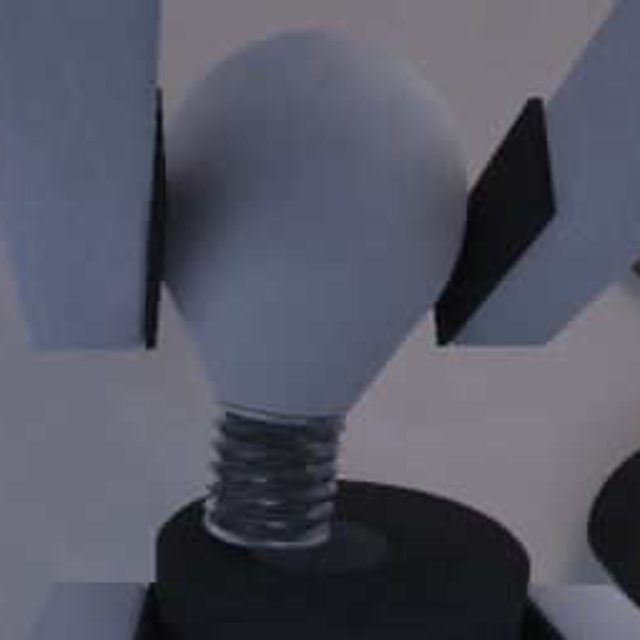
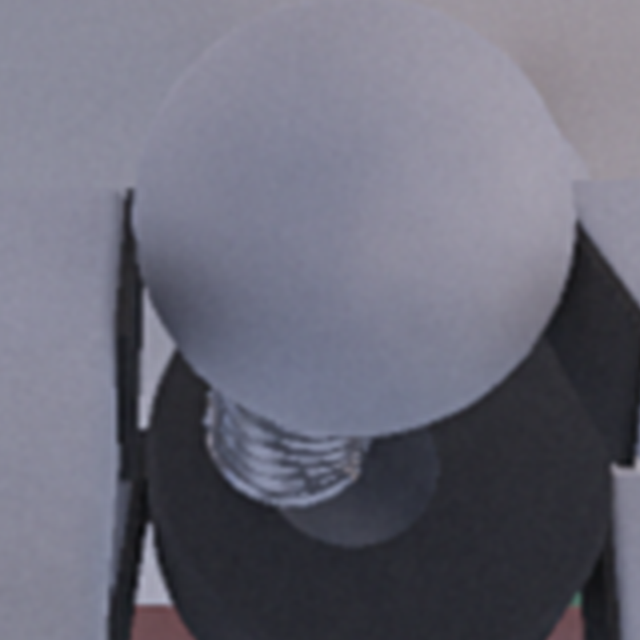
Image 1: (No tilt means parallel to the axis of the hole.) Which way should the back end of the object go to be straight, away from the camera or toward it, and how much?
Toward the camera, 3.7 degrees.
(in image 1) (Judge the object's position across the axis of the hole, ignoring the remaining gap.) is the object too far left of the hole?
yes
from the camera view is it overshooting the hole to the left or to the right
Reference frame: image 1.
to the left
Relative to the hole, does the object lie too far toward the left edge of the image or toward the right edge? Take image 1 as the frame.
It lies too far toward the left edge.
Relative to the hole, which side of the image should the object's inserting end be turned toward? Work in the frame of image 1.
Right
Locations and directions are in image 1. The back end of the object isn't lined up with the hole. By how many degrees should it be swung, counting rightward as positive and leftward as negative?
-4.7°
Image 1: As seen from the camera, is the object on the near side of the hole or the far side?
far
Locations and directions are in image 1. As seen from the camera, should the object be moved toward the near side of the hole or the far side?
near
